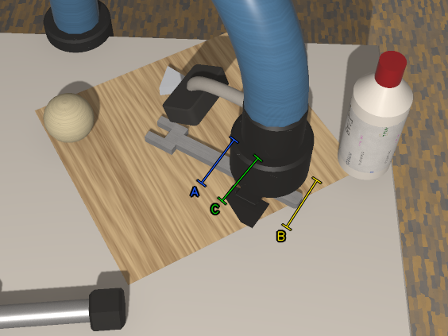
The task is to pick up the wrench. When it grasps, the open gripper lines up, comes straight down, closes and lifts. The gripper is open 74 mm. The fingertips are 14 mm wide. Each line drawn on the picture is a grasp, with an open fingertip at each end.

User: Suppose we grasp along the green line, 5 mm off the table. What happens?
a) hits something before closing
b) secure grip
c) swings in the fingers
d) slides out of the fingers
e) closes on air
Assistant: b
